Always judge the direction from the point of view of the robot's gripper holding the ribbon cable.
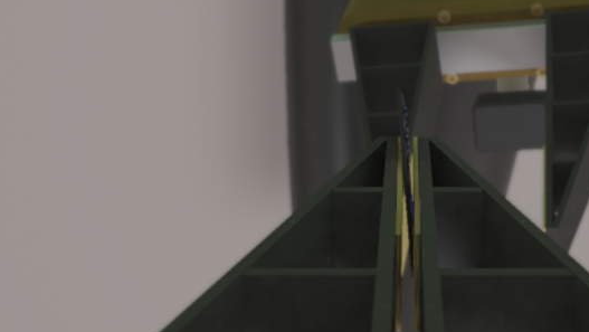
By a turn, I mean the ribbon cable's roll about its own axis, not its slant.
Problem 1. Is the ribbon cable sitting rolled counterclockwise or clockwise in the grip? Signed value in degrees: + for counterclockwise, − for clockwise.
4

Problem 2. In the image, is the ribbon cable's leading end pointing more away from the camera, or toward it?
away
